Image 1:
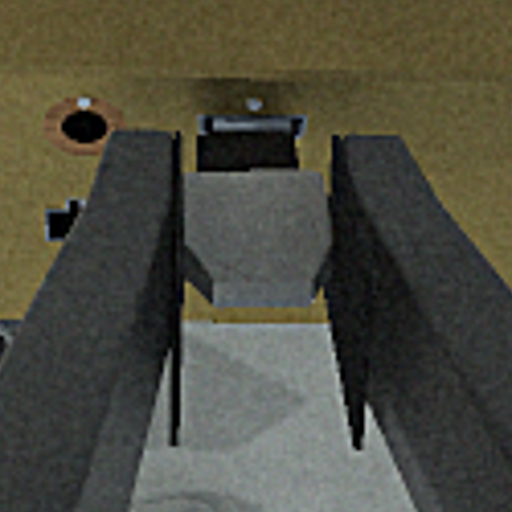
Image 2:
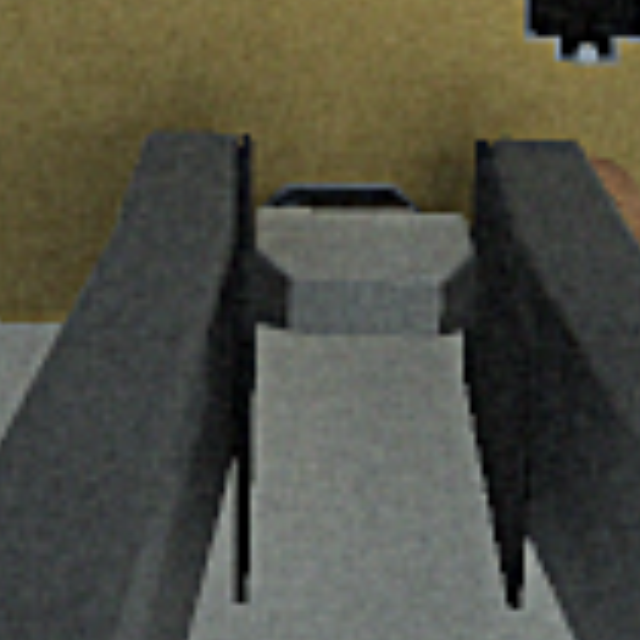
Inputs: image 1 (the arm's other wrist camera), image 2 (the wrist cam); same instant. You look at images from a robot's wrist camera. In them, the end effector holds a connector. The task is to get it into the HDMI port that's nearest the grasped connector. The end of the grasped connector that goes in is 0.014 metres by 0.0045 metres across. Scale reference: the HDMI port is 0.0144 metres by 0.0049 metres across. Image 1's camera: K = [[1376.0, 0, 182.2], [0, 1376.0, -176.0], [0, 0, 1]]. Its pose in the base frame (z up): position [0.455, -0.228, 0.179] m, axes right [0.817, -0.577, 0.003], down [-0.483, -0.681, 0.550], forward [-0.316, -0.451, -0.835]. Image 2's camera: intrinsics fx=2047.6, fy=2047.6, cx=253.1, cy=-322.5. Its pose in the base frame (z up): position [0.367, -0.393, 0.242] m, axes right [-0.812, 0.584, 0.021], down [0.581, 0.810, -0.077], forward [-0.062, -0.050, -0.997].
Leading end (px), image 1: (244, 144)
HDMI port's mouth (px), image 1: (252, 129)
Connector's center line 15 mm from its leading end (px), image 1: (253, 221)
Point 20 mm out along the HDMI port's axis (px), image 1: (258, 239)
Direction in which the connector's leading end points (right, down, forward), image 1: [-0.05, -0.49, 0.87]
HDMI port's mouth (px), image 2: (340, 213)
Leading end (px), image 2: (355, 221)
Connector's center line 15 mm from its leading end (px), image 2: (360, 265)
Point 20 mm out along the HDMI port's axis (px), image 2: (354, 254)
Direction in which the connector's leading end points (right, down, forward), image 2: [0.02, 0.00, 1.00]
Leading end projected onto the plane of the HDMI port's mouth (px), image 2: (353, 215)
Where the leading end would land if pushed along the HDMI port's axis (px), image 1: (243, 128)
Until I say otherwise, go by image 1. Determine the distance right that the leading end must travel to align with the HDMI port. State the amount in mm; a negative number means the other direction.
1.3
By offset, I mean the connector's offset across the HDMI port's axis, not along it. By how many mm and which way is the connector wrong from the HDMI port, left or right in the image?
1.3 mm left
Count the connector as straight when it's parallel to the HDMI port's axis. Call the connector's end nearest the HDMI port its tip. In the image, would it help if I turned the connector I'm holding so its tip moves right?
Yes
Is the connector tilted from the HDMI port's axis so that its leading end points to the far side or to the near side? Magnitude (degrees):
4° to the far side
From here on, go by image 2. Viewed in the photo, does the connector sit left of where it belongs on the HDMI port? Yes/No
No
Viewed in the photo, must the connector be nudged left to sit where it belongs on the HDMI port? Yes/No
Yes
